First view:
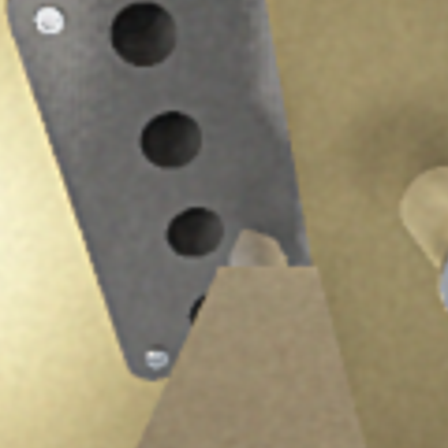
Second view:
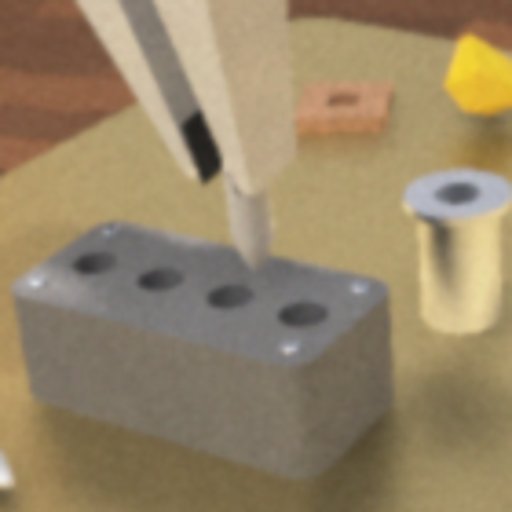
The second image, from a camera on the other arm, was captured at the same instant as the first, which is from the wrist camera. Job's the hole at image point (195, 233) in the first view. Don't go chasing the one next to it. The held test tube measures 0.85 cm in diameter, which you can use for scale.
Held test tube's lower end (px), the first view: (246, 234)
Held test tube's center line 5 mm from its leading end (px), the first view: (252, 250)
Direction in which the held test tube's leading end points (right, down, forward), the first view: [-0.23, -0.56, 0.79]
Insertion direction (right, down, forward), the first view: [-0.26, -0.55, 0.80]
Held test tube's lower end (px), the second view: (257, 270)
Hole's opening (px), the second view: (229, 296)
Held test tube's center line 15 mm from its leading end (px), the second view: (249, 203)
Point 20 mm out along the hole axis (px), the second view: (220, 204)
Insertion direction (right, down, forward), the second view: [0.11, 0.85, 0.52]
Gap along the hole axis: 2 mm
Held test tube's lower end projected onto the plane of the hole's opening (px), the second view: (258, 280)
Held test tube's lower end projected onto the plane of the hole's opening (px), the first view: (243, 227)
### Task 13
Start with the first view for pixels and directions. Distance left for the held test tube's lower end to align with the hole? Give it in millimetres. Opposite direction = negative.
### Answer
8
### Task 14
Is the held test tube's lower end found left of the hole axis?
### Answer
No
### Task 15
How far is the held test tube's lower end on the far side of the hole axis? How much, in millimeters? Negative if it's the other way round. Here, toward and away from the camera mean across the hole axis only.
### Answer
2
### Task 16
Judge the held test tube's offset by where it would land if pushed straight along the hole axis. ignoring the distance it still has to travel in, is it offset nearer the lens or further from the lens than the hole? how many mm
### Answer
further from the lens, 2 mm
